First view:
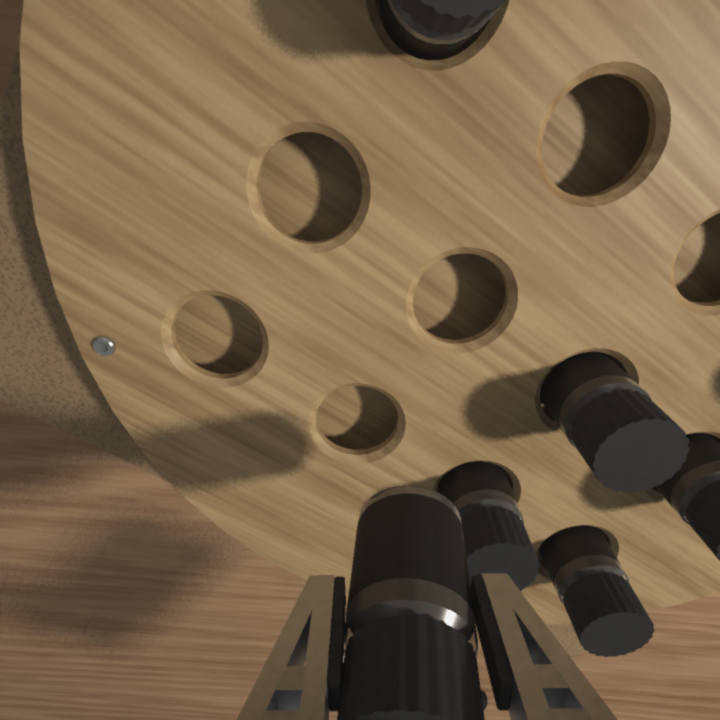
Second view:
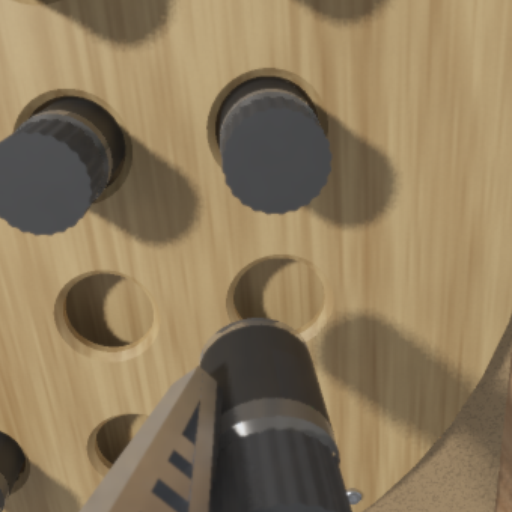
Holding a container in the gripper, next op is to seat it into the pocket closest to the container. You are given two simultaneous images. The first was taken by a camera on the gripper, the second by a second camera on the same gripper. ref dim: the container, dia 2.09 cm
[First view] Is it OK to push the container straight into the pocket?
Not yet. Tilt the container's tail end 5° to the right, pivoting on its leading end. Move the container 11.3 mm to the left. Then slide it straight in.
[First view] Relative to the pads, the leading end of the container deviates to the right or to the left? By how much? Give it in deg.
5° right
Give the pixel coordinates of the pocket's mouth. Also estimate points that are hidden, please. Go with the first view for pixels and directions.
(357,425)
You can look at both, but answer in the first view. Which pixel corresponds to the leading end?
(409,517)
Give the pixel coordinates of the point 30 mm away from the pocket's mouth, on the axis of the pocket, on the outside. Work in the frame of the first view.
(355,504)
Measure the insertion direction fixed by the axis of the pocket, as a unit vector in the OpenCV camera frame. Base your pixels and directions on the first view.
[0.00, -0.45, 0.89]
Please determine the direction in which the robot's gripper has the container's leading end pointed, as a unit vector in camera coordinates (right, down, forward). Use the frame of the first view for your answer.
[0.09, -0.45, 0.89]
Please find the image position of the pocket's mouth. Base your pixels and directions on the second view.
(279,303)
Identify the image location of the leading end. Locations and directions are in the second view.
(253,357)
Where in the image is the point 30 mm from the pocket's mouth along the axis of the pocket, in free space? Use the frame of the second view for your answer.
(292,376)
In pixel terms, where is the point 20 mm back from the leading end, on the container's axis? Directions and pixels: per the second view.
(266,437)
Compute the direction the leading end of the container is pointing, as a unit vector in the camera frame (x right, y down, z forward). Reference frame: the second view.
[-0.06, -0.44, 0.89]
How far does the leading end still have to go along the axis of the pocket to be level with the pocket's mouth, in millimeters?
34.6 mm
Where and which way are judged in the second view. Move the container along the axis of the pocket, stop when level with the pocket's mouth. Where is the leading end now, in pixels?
(247,275)
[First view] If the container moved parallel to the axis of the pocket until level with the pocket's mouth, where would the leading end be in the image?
(397,422)
